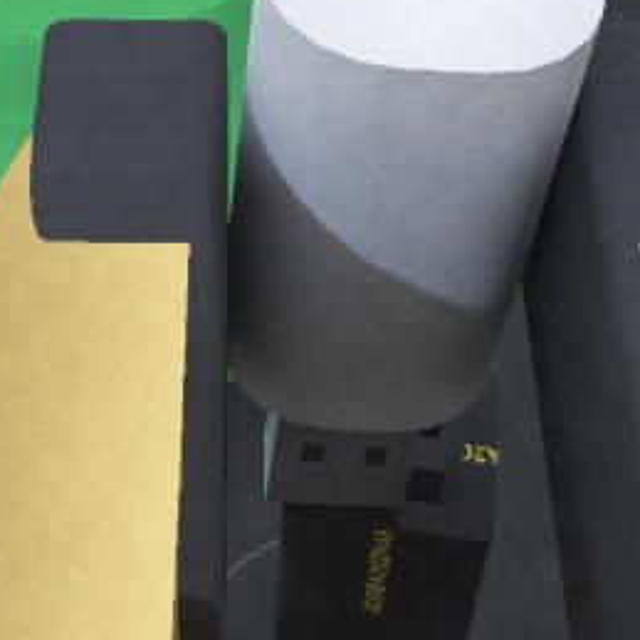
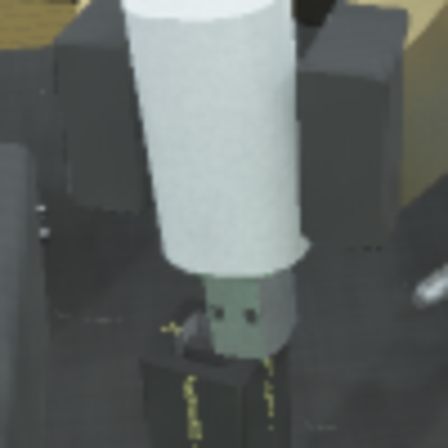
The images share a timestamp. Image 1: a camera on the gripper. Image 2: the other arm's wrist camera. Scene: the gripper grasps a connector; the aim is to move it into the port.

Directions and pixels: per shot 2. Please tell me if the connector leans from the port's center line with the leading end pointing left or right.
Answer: right

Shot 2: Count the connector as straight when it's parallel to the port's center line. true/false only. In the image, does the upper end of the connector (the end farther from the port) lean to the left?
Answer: true
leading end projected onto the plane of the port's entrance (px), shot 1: (330, 455)
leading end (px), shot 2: (251, 337)
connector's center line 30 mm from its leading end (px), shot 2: (217, 84)

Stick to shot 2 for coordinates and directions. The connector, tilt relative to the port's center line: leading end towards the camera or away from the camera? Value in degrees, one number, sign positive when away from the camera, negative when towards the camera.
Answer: -1
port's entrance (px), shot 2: (213, 340)
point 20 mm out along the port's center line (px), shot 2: (199, 180)
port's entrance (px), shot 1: (394, 441)

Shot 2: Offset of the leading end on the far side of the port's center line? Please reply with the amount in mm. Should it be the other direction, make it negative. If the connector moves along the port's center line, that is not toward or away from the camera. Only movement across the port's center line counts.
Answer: -0.5
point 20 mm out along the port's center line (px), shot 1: (426, 232)

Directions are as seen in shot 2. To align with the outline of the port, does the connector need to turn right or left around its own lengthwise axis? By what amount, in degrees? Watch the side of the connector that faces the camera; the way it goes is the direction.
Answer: left, 8°

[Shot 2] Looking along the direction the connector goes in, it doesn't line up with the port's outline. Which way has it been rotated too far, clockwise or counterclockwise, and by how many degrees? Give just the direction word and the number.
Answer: counterclockwise 8
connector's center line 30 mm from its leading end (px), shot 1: (400, 114)
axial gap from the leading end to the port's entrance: 0.4 mm
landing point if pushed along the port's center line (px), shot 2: (251, 340)
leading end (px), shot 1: (330, 451)

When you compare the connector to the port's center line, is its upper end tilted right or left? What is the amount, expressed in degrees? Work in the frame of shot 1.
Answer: right, 3°
